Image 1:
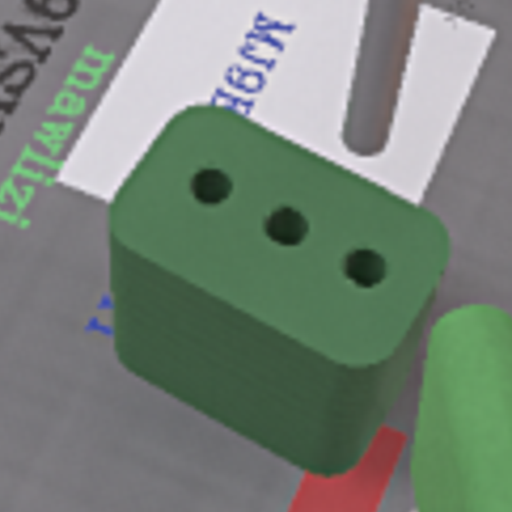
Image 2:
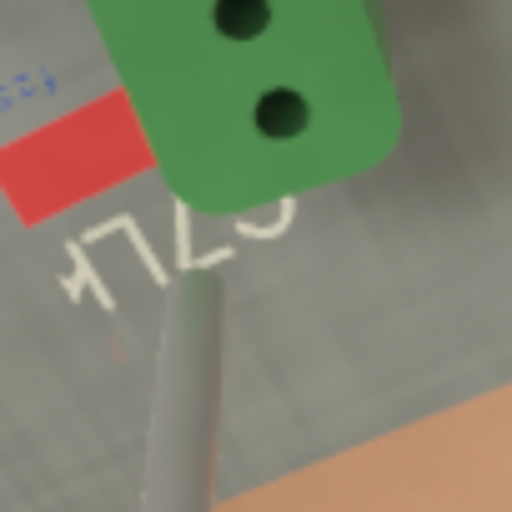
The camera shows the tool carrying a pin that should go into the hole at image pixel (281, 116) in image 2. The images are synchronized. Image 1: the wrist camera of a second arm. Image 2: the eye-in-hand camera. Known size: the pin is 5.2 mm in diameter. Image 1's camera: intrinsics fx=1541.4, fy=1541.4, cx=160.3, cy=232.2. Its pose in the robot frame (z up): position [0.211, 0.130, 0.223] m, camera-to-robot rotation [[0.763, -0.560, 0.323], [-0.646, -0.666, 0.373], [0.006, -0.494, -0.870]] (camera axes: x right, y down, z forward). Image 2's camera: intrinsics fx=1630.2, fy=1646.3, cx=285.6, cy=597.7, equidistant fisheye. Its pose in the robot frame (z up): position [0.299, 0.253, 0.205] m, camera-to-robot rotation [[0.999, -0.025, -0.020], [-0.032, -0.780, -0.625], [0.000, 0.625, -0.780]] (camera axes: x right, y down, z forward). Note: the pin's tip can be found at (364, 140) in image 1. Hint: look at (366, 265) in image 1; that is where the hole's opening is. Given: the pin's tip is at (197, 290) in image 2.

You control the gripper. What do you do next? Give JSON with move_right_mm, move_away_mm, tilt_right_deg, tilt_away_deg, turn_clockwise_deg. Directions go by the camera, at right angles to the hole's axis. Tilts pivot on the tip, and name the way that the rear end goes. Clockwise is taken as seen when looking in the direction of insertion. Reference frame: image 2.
{"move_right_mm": 7.1, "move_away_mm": -1.0, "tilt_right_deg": 0, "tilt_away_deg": 0, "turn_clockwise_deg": 0}
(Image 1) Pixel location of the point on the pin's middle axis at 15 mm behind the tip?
(381, 60)
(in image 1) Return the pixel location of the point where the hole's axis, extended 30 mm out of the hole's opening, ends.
(397, 144)
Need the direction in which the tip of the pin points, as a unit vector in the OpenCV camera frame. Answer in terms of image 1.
[-0.01, 0.49, 0.87]
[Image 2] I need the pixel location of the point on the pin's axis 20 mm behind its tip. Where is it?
(185, 414)
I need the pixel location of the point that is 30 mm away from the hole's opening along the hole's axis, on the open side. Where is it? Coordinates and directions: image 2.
(280, 240)
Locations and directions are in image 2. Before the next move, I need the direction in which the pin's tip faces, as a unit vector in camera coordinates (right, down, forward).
[0.00, -0.63, 0.78]
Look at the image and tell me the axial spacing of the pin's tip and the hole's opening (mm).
38
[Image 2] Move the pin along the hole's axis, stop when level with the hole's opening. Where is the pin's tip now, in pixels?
(214, 121)
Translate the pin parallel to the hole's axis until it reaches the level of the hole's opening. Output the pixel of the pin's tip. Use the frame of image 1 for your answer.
(329, 298)
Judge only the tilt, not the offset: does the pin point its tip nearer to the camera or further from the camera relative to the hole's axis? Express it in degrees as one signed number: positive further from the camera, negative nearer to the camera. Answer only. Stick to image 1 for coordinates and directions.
0
